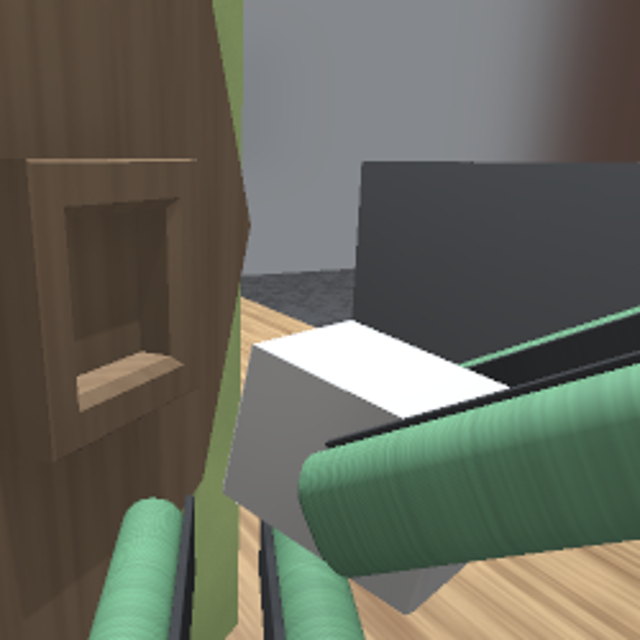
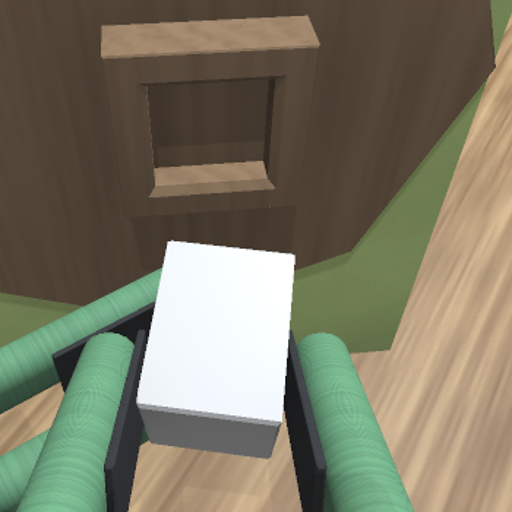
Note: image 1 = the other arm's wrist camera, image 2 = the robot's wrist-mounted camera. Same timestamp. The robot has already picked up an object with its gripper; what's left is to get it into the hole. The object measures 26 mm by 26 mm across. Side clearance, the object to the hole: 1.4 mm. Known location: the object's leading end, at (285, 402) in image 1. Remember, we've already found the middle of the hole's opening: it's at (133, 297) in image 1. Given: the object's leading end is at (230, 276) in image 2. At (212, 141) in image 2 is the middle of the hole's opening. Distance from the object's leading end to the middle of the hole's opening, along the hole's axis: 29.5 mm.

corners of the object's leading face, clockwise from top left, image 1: (251, 346), (344, 323), (312, 446), (223, 486)
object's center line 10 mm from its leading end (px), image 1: (333, 428)
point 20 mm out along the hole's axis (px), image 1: (232, 308)
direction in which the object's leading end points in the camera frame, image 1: [-0.72, -0.42, 0.55]
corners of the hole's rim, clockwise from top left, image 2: (146, 91), (277, 84), (268, 183), (155, 191)
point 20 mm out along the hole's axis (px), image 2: (221, 197)
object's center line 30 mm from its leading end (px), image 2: (212, 408)
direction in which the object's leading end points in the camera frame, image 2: [0.13, -0.85, 0.51]
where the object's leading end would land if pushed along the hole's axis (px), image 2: (216, 188)
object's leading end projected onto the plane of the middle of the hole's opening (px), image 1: (139, 377)
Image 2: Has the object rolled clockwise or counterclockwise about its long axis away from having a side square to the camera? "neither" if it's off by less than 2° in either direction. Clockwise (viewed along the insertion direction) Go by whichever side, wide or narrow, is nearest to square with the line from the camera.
counterclockwise
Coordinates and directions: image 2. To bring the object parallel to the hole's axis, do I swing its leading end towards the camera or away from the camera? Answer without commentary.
away
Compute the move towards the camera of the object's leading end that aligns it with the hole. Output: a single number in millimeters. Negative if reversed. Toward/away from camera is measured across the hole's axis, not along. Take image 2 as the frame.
14.9
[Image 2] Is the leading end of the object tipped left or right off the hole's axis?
right
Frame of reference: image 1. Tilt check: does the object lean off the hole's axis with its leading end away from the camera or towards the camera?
away
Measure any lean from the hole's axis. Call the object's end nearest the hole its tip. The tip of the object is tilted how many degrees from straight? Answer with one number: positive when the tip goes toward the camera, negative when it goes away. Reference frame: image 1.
-10°
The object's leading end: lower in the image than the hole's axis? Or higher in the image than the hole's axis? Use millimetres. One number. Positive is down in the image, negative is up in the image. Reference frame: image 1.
14.0
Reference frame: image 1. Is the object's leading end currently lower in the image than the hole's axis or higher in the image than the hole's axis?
lower
